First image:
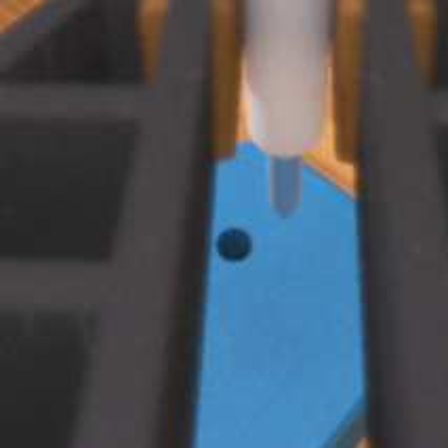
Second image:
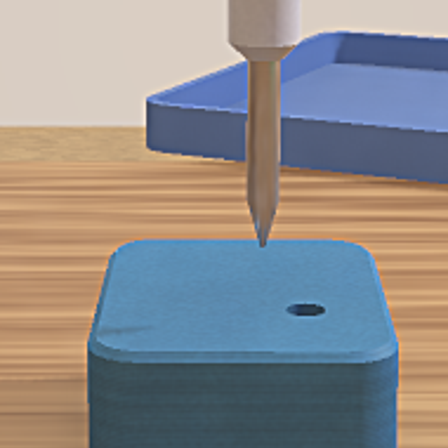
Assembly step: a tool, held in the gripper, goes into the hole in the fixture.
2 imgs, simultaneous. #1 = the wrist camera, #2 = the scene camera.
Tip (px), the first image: (284, 218)
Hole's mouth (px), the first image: (234, 244)
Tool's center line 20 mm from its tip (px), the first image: (285, 142)
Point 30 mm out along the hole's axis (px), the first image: (226, 134)
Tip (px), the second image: (262, 247)
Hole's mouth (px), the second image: (305, 309)
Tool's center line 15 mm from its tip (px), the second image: (263, 122)
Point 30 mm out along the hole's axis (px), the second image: (308, 65)
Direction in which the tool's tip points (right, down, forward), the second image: [0.00, 0.99, 0.15]
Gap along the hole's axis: 8.9 mm
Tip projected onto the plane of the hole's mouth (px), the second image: (262, 319)
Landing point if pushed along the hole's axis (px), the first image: (284, 247)

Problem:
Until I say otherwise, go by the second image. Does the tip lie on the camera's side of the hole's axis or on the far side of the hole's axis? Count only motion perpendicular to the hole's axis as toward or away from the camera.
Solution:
Camera's side

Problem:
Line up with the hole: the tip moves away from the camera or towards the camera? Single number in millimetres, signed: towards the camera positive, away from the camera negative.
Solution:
-4.0
